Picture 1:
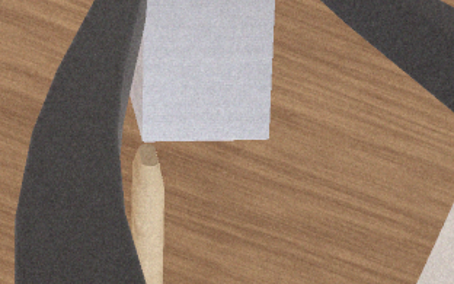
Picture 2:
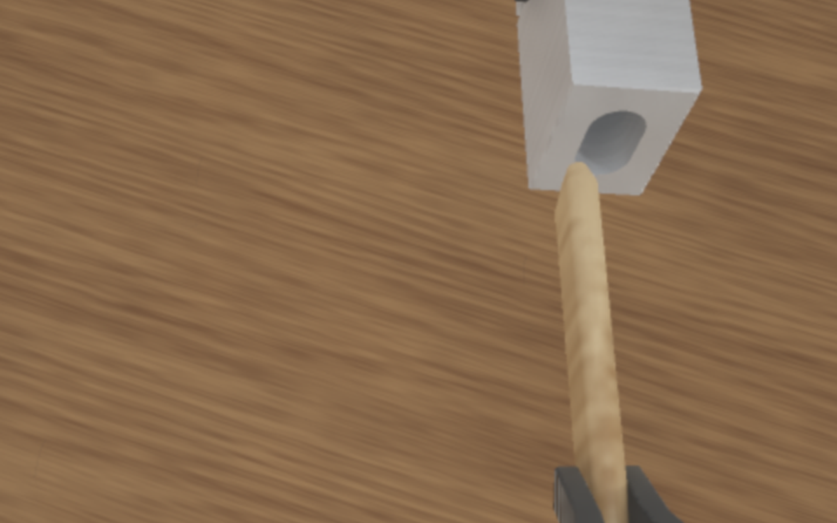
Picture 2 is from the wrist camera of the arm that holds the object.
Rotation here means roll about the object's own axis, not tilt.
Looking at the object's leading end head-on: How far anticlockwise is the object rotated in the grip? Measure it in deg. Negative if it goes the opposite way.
4
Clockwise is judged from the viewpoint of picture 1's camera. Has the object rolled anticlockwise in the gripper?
yes
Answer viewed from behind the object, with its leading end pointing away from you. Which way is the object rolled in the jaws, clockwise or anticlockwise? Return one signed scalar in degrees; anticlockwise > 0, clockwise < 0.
-4
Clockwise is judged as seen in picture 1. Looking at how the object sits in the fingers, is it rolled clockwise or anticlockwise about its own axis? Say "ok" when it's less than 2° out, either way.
anticlockwise
